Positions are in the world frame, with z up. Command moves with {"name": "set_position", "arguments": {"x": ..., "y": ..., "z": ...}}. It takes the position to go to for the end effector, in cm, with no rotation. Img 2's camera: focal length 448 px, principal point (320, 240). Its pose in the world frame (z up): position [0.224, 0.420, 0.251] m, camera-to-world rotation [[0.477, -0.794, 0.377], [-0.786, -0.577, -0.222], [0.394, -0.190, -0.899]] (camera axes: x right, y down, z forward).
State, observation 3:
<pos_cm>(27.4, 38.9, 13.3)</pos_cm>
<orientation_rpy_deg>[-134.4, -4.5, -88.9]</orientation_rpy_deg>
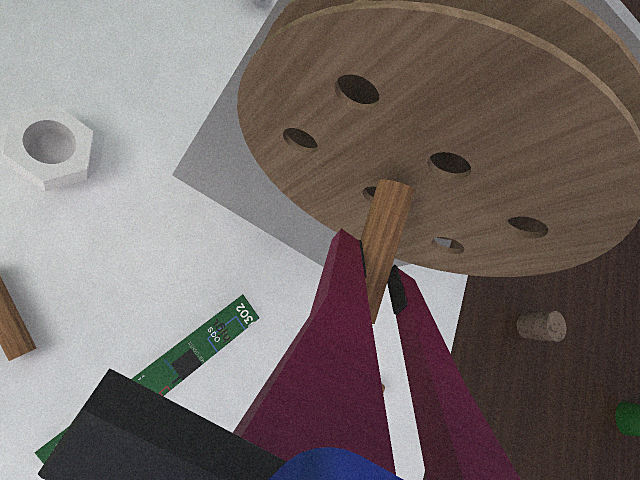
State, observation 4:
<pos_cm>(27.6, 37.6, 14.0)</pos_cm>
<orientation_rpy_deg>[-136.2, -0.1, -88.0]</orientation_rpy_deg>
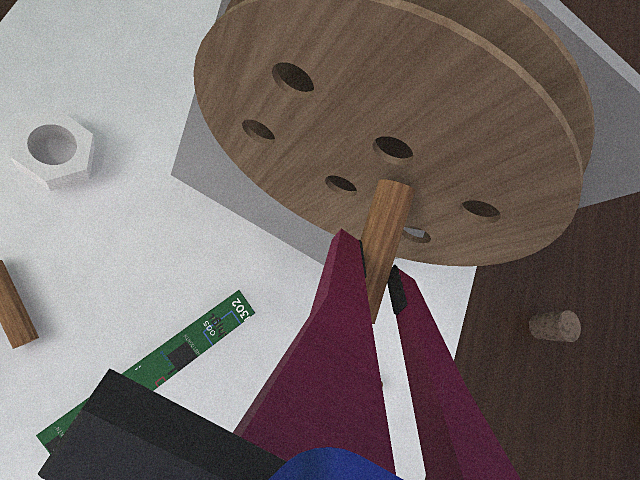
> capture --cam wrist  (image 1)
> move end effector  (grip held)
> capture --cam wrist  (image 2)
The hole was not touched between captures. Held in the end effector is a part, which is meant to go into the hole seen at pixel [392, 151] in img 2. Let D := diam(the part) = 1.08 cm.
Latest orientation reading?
[-136.2, -0.1, -88.0]

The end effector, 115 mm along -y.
{"name": "set_position", "arguments": {"x": 27.6, "y": 26.1, "z": 14.0}}

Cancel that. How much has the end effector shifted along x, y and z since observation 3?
(0.2, -1.3, 0.7)
